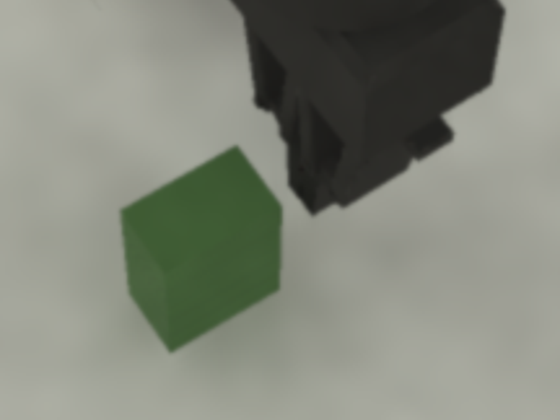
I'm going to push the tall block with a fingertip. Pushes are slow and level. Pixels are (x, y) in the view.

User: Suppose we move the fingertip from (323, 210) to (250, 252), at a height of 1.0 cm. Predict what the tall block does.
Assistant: It slides along with almost no turn.
